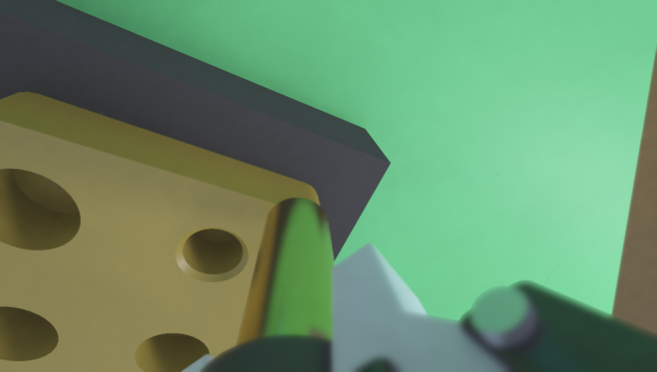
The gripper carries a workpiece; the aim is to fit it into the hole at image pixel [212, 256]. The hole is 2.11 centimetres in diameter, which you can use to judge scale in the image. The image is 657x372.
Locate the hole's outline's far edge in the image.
(212, 278)

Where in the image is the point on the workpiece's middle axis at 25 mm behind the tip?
(295, 272)

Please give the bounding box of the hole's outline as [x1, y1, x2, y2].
[181, 232, 242, 278]

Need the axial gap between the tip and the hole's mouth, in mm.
9.5

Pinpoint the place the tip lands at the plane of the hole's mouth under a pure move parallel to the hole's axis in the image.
(295, 210)

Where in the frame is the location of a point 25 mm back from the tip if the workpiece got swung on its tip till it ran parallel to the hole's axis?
(304, 282)

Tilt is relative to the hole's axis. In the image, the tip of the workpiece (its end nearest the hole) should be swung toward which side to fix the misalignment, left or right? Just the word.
left

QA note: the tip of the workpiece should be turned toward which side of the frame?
Left

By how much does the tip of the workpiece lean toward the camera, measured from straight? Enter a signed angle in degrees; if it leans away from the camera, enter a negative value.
-7.1°

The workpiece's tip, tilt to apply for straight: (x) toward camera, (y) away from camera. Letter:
x

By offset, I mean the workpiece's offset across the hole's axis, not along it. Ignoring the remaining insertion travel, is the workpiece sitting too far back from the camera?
No.

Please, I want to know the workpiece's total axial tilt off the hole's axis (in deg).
9.6
